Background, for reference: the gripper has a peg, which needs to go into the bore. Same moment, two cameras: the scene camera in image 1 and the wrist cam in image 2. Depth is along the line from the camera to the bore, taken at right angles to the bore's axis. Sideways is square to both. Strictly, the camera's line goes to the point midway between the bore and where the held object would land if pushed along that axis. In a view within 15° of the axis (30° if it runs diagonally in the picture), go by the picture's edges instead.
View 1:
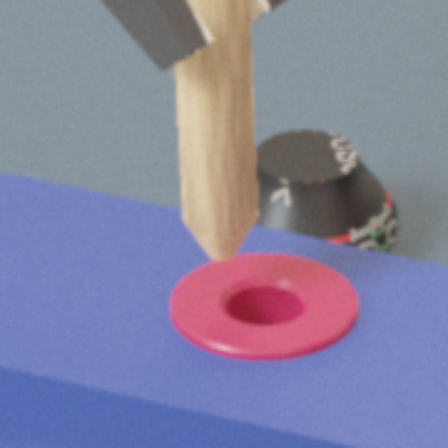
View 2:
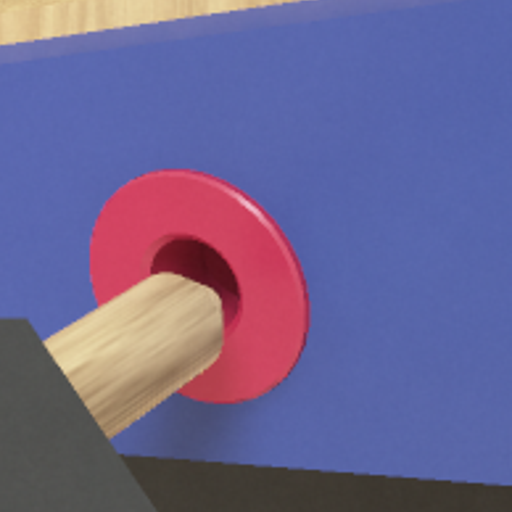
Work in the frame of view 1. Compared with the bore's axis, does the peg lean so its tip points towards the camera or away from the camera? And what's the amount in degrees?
Away, 0.3°
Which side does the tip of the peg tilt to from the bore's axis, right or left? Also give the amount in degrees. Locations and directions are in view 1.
Right, 2.0°
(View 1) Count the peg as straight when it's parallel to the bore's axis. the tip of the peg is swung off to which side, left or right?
right
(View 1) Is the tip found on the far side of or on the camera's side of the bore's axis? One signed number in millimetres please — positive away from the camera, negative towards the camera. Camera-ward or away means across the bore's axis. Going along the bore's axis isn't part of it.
1.6
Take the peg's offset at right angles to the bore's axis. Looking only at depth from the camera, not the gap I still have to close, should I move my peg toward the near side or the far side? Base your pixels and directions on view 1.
Toward the near side.
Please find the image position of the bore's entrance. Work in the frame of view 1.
(264, 301)
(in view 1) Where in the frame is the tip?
(222, 254)
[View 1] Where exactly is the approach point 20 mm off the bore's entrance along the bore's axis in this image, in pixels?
(264, 172)
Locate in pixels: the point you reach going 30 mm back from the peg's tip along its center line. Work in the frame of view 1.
(213, 57)
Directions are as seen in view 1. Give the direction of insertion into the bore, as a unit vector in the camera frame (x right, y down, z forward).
[-0.02, 0.83, 0.56]
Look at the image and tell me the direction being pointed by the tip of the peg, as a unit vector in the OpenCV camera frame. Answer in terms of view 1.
[0.01, 0.83, 0.56]
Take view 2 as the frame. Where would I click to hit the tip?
(205, 303)
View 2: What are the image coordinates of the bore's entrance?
(189, 289)
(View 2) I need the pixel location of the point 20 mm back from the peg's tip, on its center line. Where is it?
(98, 374)
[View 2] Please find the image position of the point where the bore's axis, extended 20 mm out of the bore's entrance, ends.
(82, 358)
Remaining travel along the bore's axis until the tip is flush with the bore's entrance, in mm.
6.4 mm
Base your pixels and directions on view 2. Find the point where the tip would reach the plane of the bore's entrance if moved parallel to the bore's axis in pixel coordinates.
(237, 282)
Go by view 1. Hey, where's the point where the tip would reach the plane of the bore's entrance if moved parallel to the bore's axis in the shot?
(222, 295)
